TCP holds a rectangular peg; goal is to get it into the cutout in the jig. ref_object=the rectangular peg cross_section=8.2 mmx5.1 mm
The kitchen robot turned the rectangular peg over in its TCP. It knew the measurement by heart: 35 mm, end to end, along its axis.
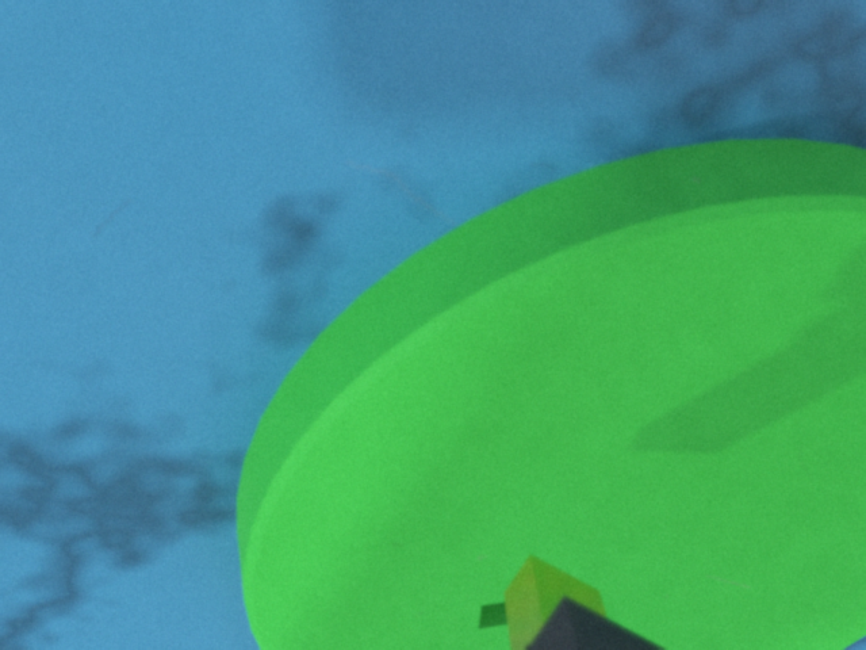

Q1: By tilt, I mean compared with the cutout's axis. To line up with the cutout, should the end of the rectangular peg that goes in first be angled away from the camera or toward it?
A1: toward
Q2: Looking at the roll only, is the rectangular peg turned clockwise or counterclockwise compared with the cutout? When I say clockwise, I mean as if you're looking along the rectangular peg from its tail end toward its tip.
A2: Clockwise
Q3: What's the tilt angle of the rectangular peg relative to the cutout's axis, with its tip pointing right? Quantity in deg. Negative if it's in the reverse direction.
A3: 5
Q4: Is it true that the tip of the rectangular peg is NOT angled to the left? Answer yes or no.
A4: yes
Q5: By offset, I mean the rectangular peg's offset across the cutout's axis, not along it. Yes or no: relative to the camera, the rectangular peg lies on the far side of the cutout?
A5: No
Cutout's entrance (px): (512, 612)
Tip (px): (551, 591)
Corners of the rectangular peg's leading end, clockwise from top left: (530, 553), (599, 590), (572, 628), (504, 592)
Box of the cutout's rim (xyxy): [478, 595, 546, 629]
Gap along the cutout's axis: 14 mm
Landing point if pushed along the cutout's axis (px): (514, 482)
